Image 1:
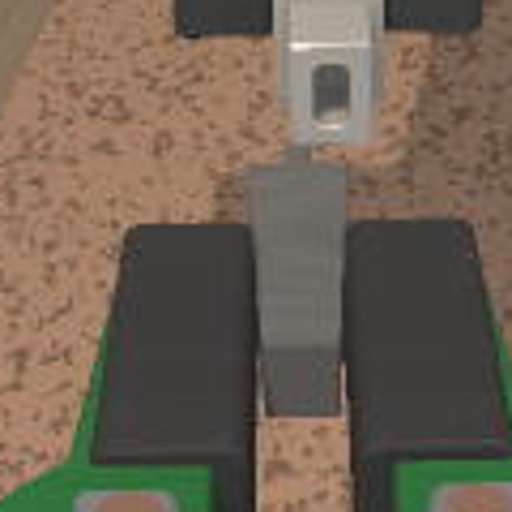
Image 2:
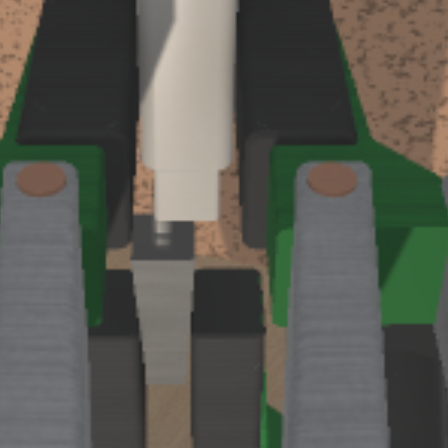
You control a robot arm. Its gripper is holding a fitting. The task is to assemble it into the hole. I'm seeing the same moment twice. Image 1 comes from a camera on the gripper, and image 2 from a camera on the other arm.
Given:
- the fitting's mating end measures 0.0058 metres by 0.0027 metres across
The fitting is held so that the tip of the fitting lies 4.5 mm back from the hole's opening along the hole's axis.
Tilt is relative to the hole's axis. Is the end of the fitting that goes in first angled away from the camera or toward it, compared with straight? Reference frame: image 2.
away
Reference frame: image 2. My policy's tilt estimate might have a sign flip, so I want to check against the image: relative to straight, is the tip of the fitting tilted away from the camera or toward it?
The tip is tilted away from the camera.
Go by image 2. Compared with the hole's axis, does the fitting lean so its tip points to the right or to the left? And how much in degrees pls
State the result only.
0 deg
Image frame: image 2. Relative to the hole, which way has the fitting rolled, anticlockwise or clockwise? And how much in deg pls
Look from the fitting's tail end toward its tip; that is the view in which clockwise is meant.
clockwise, 1 deg
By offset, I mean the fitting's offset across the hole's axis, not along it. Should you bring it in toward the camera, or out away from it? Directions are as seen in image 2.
In toward the camera
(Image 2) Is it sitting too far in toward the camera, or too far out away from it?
Too far out away from it
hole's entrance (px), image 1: [331, 96]
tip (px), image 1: [297, 168]
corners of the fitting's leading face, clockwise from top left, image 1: [283, 142], [310, 141], [311, 194], [284, 195]
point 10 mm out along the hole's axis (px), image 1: [333, 146]
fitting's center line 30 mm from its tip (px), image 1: [300, 332]
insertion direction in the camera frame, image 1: [-0.01, -0.60, 0.80]
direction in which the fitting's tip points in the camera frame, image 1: [-0.02, -0.55, 0.84]
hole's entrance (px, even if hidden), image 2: [186, 192]
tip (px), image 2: [161, 189]
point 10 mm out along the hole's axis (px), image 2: [186, 244]
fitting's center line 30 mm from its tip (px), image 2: [166, 337]
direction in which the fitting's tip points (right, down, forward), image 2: [-0.01, -0.84, -0.54]
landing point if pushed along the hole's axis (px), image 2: [161, 165]
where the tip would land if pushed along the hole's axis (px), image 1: [297, 145]
